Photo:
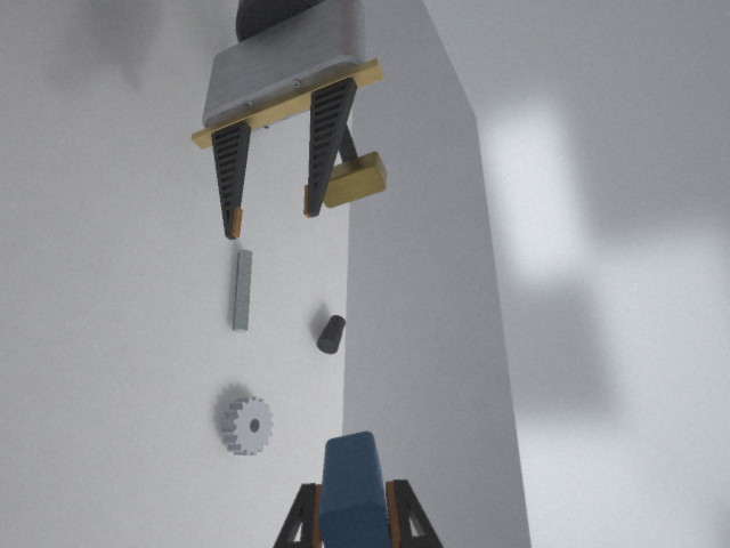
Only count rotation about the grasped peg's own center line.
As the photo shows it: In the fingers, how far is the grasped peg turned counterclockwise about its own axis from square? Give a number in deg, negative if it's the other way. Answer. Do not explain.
11
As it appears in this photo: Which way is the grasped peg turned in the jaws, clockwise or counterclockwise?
Counterclockwise
